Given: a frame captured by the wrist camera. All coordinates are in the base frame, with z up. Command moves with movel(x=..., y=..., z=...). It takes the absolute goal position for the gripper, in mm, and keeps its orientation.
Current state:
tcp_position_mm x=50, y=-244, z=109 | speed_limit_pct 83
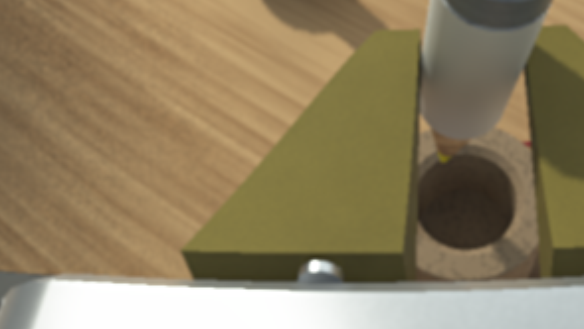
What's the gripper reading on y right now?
-244
